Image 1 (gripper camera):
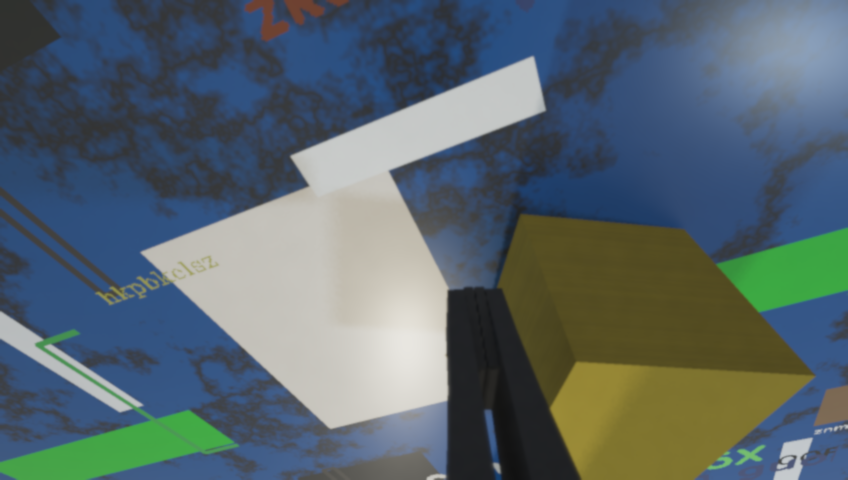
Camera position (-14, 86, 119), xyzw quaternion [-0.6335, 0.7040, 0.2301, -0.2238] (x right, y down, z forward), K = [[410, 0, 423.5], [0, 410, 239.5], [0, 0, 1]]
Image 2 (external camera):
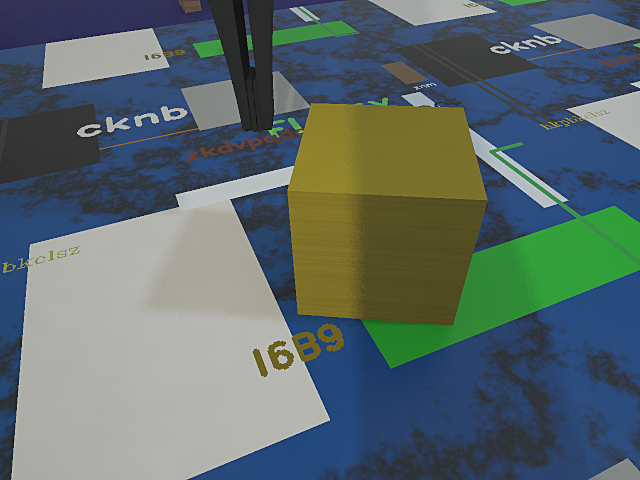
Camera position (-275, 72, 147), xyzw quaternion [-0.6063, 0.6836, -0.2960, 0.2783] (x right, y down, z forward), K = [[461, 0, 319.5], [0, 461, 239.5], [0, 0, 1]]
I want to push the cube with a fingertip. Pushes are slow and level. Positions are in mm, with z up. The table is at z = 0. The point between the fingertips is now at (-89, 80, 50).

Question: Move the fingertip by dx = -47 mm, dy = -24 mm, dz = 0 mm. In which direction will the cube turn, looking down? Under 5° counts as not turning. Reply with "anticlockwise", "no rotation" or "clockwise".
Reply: anticlockwise

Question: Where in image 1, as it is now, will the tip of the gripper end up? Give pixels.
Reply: (551, 405)

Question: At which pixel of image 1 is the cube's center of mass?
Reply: (602, 346)

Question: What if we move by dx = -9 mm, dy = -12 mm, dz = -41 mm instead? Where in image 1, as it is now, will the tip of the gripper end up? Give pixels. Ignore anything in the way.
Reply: (492, 232)

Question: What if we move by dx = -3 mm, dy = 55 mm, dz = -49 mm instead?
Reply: (296, 223)

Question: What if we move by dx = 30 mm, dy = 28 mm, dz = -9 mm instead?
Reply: (334, 194)

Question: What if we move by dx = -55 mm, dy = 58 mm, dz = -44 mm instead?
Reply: (322, 332)
